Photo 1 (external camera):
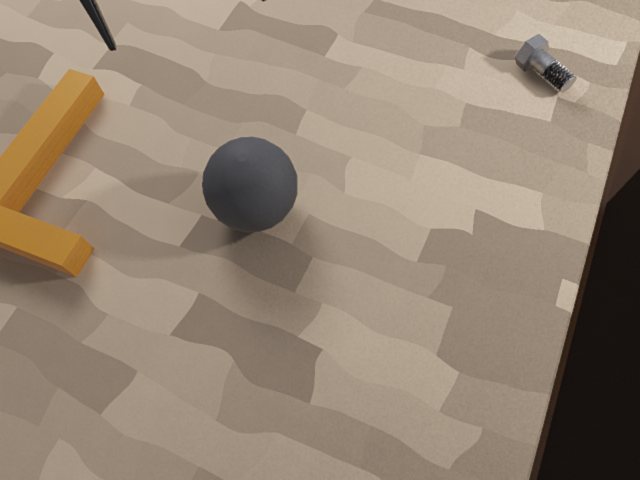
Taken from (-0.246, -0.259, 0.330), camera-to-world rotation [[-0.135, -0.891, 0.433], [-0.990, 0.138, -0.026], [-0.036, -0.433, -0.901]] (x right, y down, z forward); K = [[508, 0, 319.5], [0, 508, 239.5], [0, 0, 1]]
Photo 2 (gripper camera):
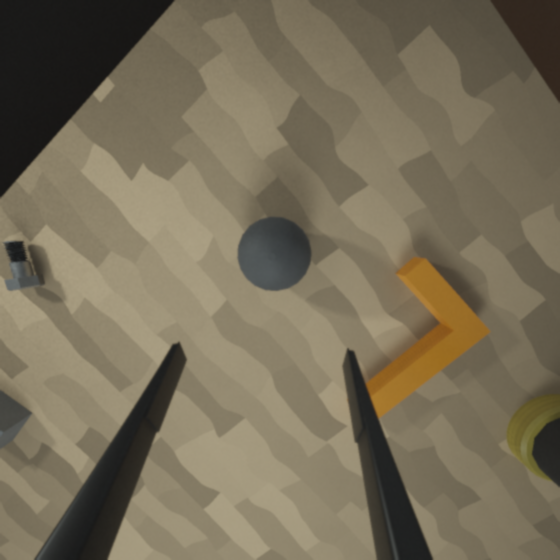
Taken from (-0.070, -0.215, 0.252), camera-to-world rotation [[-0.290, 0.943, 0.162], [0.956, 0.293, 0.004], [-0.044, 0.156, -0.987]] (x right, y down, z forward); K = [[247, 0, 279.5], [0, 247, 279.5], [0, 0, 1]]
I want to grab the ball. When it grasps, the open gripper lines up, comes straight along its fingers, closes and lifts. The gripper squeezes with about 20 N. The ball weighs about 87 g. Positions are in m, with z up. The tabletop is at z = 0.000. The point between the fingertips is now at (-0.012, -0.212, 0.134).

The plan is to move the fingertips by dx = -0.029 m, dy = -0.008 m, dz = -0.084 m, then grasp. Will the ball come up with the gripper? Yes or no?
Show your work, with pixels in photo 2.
Open fingertips: (225, 272) and (324, 275)
Their height above the table: 0.050 m
Way in: clear.
The fingers overlap it by 0.010 m from their tips.
They meet a corner or a slope.
That's too steep for friction to hold.
Answer: No

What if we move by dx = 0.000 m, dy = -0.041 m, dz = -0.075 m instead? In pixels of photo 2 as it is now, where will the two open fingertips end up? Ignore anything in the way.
(174, 295) and (275, 298)

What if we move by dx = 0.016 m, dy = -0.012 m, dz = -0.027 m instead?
(178, 349) and (308, 354)

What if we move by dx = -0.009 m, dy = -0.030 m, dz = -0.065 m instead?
(185, 291) and (292, 294)

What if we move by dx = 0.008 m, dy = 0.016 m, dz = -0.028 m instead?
(223, 349) and (355, 355)

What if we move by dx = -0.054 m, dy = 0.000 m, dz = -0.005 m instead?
(212, 249) and (379, 252)

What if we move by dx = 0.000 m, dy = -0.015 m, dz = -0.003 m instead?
(159, 340) and (315, 346)

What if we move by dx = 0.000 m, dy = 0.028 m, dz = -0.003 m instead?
(237, 363) and (394, 369)
